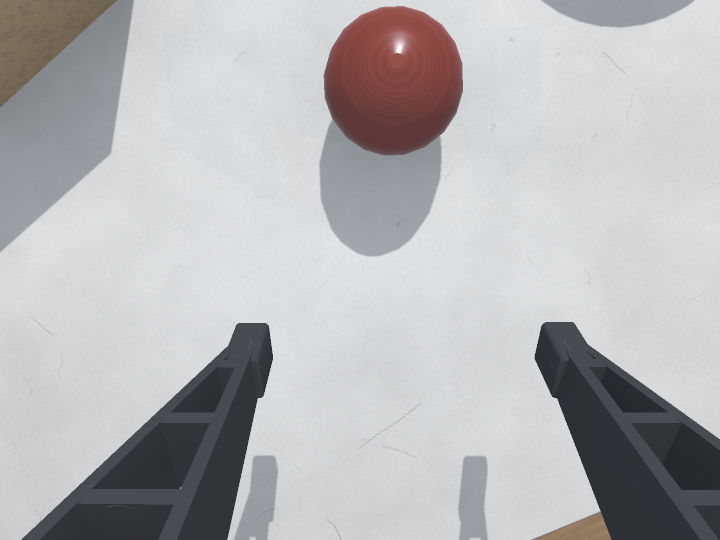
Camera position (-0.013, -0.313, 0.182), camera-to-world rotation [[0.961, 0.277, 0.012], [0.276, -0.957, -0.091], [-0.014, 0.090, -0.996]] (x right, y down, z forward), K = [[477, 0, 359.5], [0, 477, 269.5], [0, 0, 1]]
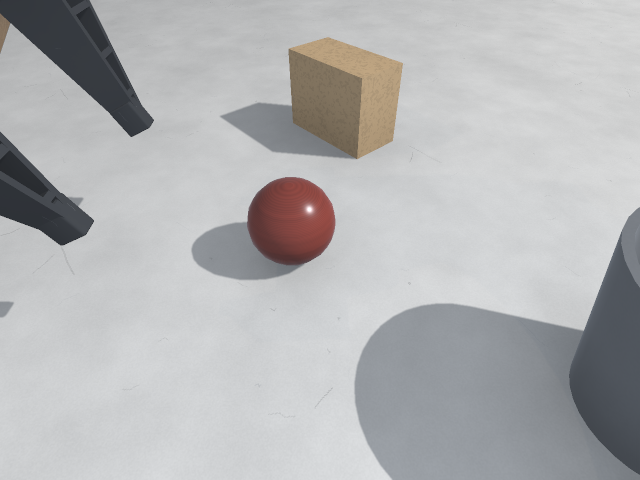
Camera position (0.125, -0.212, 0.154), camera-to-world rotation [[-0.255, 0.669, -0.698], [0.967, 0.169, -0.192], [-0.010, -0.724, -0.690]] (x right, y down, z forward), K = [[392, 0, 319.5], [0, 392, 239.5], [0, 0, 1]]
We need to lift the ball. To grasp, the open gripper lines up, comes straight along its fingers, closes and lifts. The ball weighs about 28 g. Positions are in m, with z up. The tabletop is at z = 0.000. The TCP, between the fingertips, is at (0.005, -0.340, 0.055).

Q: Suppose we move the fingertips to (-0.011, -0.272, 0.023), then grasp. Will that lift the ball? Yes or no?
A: Yes

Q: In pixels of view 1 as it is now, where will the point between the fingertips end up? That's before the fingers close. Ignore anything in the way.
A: (407, 106)

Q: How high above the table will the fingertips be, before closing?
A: 0.023 m

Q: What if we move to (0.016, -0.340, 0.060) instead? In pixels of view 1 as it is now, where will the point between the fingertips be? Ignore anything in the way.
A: (444, 357)

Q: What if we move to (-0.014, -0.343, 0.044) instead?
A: (332, 324)

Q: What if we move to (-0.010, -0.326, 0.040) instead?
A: (362, 269)

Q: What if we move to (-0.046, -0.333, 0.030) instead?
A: (249, 258)
